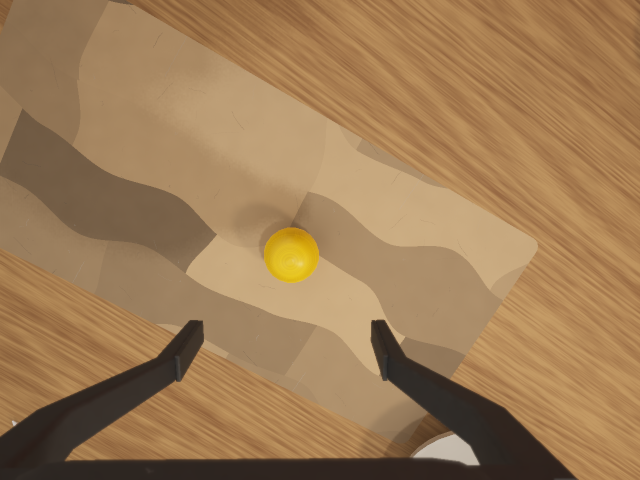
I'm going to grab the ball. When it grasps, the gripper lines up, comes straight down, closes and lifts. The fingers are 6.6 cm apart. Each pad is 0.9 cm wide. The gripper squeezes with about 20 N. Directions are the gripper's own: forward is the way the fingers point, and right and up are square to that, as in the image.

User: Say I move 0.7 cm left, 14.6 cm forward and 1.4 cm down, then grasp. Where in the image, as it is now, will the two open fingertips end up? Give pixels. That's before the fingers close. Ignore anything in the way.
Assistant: [246, 265] and [334, 265]

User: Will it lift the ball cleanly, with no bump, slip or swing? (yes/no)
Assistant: yes
